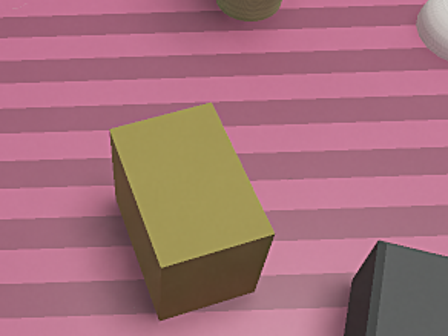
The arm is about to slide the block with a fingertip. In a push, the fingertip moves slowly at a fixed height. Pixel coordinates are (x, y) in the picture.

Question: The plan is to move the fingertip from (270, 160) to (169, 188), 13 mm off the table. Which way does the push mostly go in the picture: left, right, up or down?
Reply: left

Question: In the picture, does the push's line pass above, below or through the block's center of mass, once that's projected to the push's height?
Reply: Above it

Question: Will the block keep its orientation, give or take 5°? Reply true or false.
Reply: false
